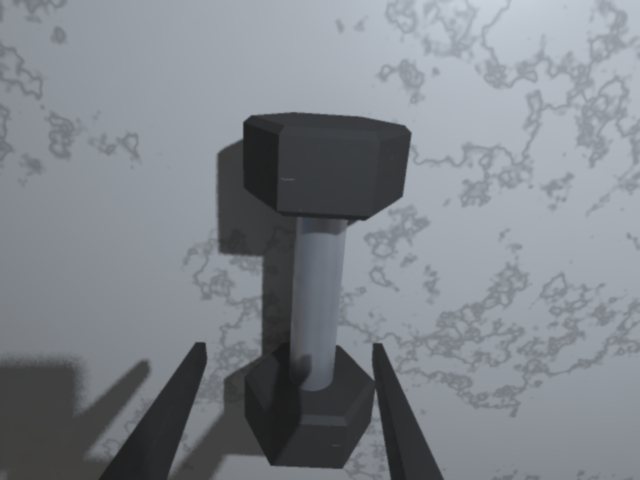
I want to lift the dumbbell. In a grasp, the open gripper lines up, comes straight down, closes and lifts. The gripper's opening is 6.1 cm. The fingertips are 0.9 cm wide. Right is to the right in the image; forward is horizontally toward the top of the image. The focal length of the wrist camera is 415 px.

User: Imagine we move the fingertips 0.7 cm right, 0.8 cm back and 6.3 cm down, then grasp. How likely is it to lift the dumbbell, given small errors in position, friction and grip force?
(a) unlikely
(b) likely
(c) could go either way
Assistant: c

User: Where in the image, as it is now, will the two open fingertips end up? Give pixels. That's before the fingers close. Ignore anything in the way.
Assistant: (252, 287) and (371, 288)

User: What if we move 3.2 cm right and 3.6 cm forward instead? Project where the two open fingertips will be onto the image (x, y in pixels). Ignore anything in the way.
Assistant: (291, 261) and (472, 262)

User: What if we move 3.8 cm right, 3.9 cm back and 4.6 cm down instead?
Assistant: (312, 357) and (432, 358)
